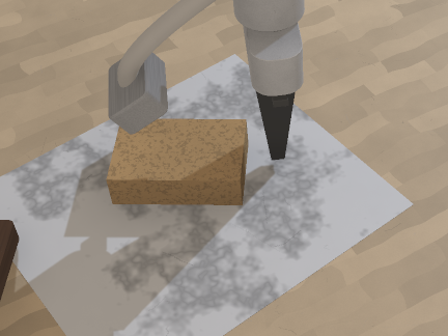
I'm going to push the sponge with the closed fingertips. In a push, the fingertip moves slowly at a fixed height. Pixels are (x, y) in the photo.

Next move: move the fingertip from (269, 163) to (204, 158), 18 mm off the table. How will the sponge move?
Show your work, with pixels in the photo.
In the photo, it goes mostly left.
The center of mass is at (180, 161). Projected to the push's height, it's at (179, 157).
The push's line passes through the center of mass.
Pushing left, through the center of mass, slides it with almost no turn.
Answer: It slides along with almost no turn.
